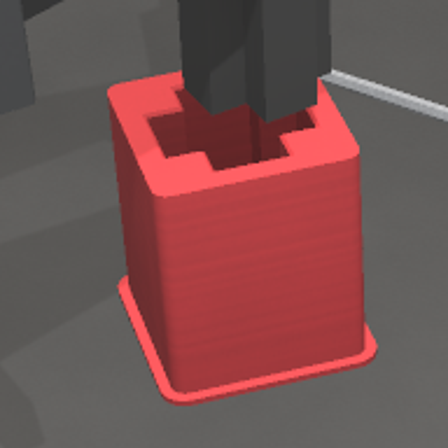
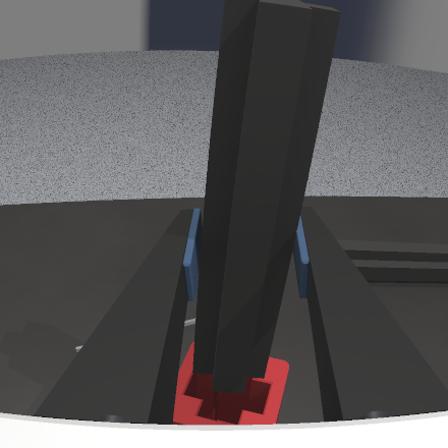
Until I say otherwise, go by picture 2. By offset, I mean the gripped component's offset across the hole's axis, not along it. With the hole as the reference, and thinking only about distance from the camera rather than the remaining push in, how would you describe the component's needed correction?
Closer to the camera
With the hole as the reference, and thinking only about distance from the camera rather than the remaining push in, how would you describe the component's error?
Further from the camera than the target
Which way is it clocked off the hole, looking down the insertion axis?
Counterclockwise
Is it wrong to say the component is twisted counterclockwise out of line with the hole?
No
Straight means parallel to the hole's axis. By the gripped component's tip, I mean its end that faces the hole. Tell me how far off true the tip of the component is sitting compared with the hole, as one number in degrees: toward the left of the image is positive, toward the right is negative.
3°
